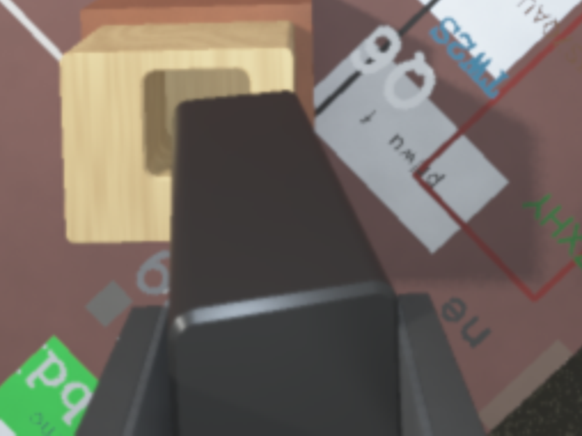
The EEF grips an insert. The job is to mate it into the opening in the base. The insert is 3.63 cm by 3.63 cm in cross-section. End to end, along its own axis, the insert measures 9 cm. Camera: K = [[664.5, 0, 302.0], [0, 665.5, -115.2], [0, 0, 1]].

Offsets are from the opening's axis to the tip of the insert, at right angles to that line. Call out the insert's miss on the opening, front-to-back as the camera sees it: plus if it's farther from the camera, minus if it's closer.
-10.5 mm
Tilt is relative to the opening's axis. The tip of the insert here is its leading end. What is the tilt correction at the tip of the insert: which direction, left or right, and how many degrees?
Right, 11°
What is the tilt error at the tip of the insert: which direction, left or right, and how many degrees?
Left, 11°
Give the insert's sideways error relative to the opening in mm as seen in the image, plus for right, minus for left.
+15.2 mm
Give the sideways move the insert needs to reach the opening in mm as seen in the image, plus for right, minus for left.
-15.2 mm
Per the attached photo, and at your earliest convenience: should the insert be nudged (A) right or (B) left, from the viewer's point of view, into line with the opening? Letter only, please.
B
